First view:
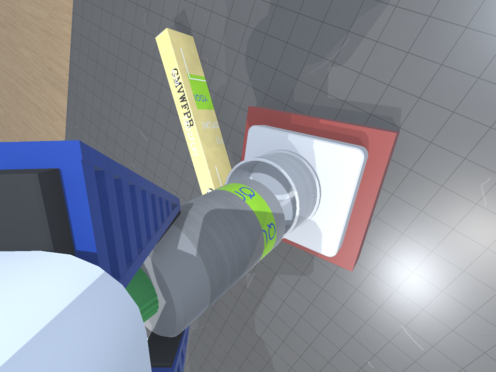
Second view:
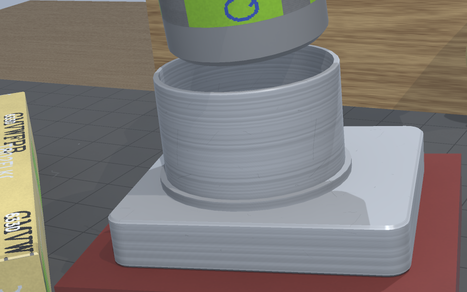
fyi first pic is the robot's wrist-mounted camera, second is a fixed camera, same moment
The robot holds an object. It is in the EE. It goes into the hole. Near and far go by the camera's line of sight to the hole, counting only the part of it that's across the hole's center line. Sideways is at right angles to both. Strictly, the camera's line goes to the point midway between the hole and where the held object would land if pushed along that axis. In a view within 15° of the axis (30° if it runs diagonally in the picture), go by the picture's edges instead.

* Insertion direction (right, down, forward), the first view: [0.54, -0.21, 0.81]
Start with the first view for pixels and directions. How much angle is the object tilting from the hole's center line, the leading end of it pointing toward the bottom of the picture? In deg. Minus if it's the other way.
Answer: -3
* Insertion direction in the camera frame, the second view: [0.10, 0.93, 0.34]
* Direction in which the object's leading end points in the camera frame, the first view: [0.59, -0.29, 0.75]
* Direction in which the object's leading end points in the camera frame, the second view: [0.16, 0.89, 0.43]
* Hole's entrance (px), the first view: [258, 201]
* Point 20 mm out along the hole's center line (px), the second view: [239, 3]
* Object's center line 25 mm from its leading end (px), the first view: [228, 230]
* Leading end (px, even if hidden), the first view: [253, 214]
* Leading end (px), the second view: [248, 38]
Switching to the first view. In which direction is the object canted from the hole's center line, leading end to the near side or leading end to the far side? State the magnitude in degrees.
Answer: 6 deg to the near side
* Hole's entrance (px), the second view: [245, 65]
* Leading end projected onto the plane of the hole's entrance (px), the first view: [260, 209]
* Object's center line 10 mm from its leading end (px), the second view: [243, 7]
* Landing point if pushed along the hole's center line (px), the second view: [251, 69]
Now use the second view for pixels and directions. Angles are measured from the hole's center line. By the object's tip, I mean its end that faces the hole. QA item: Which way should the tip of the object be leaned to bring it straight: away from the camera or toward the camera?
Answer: The tip should be leaned 5° toward the camera.
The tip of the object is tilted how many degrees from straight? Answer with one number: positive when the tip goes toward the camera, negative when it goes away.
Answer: -5°
